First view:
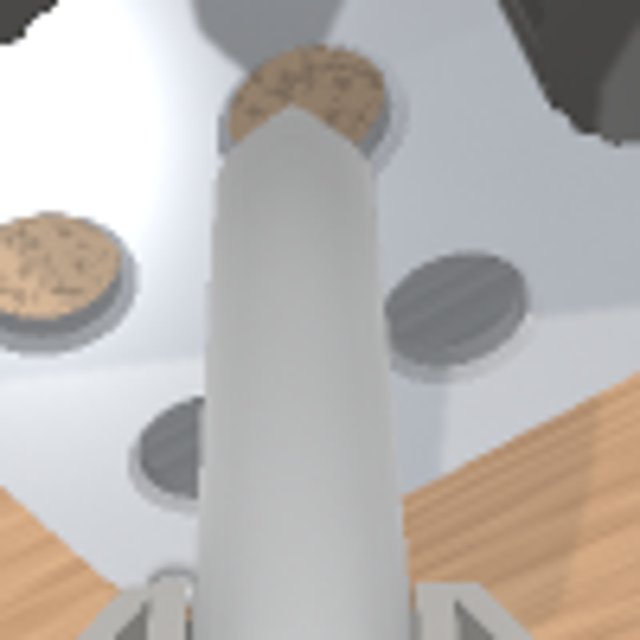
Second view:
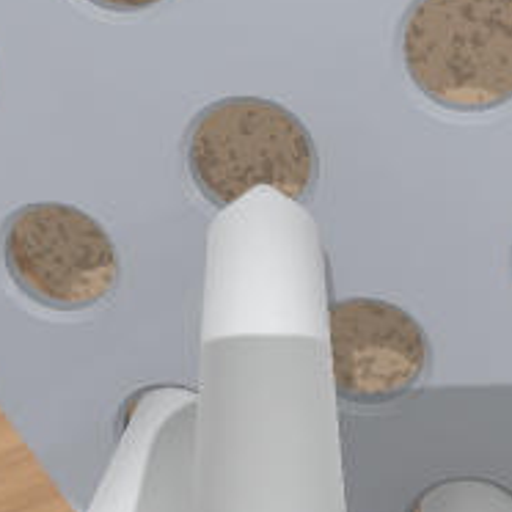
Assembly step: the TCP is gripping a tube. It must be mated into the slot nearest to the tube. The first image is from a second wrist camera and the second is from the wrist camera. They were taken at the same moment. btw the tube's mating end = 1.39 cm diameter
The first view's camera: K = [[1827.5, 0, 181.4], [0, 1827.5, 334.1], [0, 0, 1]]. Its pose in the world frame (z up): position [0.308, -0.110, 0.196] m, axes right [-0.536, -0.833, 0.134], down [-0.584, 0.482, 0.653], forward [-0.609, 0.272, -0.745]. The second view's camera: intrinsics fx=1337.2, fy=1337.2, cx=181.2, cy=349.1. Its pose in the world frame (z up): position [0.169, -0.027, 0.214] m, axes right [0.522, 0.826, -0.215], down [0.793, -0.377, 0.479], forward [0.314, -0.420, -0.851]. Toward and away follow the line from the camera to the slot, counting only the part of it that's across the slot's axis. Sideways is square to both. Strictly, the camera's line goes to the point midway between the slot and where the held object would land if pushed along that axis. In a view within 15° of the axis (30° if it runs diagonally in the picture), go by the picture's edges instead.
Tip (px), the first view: (292, 123)
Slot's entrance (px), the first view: (313, 125)
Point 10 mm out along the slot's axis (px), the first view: (333, 188)
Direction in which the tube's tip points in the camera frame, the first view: [0.04, -0.58, 0.82]
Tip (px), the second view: (262, 195)
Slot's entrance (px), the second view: (247, 165)
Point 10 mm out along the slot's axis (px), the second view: (233, 195)
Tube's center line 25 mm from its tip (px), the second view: (264, 304)
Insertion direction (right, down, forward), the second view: [0.21, -0.48, 0.85]
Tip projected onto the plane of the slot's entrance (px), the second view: (266, 186)
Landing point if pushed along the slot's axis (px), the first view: (286, 104)

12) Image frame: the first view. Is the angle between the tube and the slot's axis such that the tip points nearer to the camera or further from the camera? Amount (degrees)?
Further, 9 degrees

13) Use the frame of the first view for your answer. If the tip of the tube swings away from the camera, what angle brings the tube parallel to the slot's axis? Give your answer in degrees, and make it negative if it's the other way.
-9

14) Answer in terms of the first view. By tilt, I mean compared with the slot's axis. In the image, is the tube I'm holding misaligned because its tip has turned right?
Yes

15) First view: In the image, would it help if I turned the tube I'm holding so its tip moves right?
No

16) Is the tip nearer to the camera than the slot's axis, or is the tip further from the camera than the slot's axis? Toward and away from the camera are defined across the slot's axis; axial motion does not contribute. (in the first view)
Nearer

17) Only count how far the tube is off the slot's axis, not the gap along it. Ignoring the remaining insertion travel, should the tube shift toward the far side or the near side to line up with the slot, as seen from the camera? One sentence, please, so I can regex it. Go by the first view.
It should shift toward the far side.
